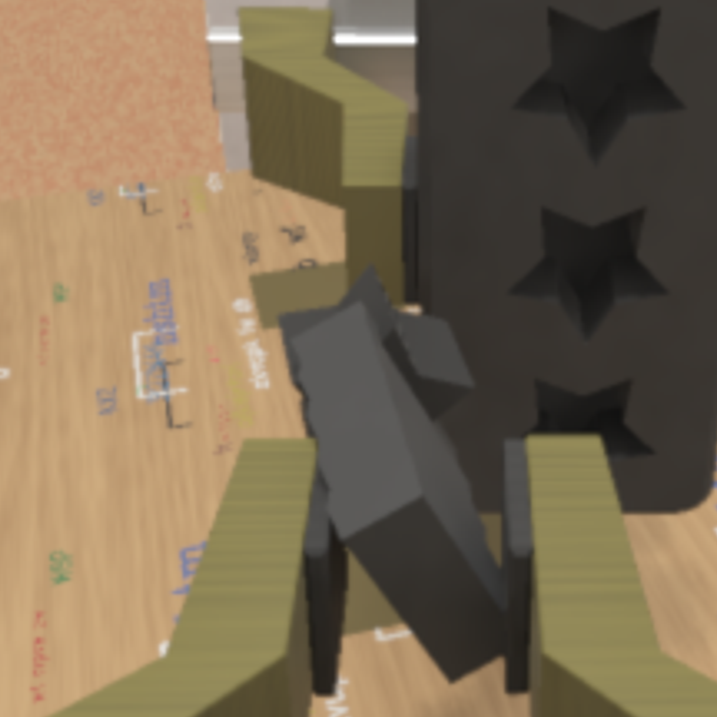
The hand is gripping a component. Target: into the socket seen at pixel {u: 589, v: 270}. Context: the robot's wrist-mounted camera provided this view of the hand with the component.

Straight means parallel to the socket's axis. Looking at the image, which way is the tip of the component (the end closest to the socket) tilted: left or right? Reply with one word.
left
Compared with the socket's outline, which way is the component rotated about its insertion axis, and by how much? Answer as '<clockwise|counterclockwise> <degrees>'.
counterclockwise 26
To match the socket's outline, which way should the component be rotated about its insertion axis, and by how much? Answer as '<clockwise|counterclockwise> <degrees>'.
clockwise 26
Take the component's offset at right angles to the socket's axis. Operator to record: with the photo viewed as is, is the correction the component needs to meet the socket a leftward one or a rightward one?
Rightward
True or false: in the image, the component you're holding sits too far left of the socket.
True
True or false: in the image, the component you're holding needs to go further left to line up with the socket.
False
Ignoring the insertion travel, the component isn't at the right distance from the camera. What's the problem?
It's too far from the camera.
